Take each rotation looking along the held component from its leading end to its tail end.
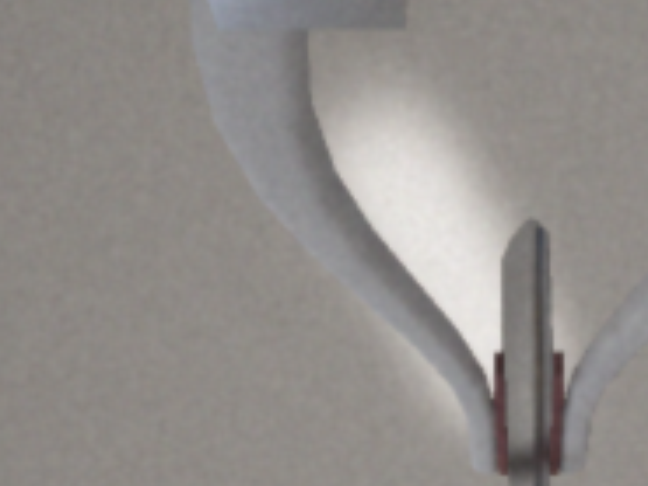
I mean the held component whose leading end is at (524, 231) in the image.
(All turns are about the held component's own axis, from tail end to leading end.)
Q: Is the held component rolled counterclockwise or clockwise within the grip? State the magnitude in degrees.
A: 31.0° counterclockwise
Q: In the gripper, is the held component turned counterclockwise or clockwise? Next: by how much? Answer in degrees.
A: 31.0° counterclockwise
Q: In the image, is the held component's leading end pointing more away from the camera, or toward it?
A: Away
